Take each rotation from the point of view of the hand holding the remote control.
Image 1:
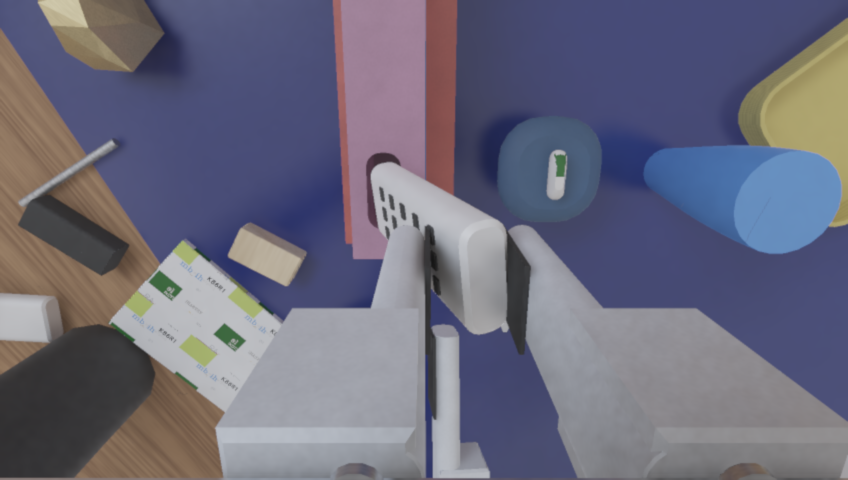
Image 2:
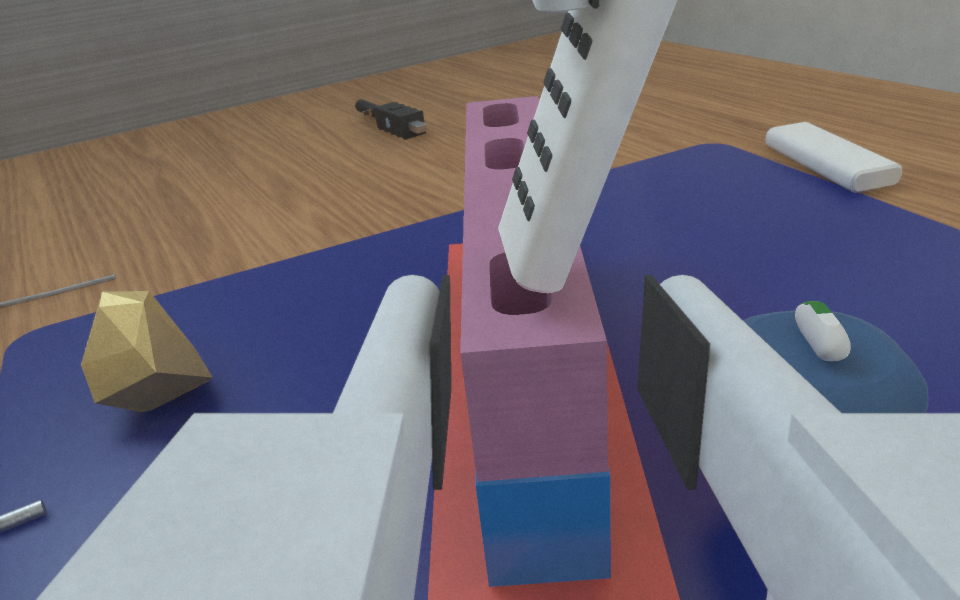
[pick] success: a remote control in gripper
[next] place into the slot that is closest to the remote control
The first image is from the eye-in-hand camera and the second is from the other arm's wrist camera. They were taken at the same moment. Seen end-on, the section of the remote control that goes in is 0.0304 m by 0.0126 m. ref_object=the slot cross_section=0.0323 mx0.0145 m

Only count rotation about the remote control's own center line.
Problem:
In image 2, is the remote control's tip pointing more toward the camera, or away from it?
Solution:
Away
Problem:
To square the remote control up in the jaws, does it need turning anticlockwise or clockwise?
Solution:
Clockwise
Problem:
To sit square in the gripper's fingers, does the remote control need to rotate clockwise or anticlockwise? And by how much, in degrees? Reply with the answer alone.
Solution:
7° clockwise
